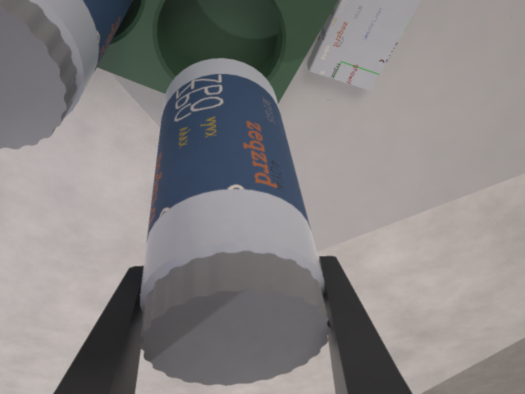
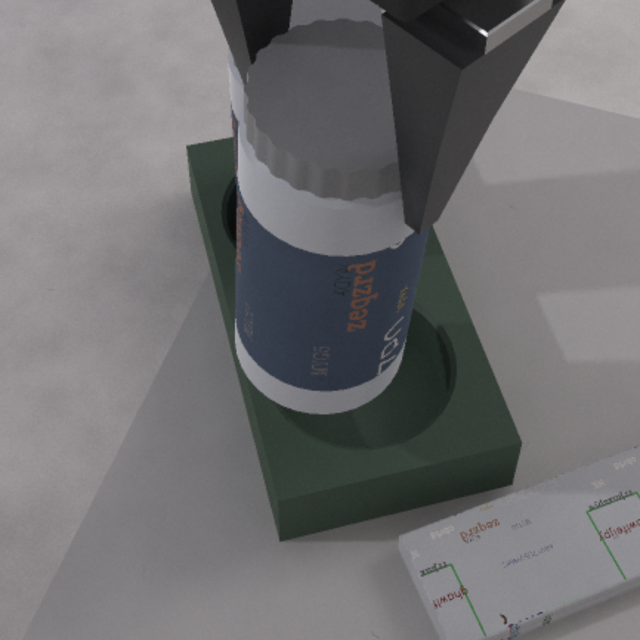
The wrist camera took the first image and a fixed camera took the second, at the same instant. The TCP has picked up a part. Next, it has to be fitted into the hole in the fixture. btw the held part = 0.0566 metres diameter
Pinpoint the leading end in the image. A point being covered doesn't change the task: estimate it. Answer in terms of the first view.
(221, 110)
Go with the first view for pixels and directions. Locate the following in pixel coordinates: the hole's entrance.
(220, 42)
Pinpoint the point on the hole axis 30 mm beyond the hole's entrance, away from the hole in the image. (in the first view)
(217, 68)
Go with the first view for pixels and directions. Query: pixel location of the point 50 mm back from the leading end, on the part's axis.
(225, 174)
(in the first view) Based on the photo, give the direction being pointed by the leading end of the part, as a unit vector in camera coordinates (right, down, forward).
[-0.11, -0.68, 0.72]
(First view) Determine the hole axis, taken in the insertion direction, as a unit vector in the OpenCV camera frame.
[-0.03, -0.69, 0.72]
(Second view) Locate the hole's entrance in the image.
(360, 363)
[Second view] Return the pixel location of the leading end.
(319, 340)
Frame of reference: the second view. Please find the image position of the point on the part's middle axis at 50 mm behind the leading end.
(328, 256)
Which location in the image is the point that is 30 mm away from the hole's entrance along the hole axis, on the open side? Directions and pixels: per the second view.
(362, 315)
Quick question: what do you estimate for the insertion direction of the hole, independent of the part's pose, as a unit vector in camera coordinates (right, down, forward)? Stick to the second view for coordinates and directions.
[0.00, 0.68, 0.73]
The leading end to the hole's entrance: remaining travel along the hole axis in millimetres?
34.6 mm
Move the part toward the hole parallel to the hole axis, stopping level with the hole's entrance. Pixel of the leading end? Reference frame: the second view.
(318, 395)
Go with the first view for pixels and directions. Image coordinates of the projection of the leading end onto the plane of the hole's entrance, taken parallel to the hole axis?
(223, 77)
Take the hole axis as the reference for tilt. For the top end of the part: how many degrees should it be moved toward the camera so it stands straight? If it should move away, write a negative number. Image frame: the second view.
-3°
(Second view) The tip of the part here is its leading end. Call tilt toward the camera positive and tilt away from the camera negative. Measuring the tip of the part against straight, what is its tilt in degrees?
-3°
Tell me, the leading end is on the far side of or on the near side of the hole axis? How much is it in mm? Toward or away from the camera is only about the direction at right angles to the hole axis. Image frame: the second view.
Near side, 13.9 mm
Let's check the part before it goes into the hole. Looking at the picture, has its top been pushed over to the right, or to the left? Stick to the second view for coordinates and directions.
Right
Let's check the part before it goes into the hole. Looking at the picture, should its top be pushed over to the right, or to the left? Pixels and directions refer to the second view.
Left
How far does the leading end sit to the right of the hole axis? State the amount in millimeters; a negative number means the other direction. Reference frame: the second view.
-14.5
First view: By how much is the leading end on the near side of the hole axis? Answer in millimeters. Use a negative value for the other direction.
-19.8
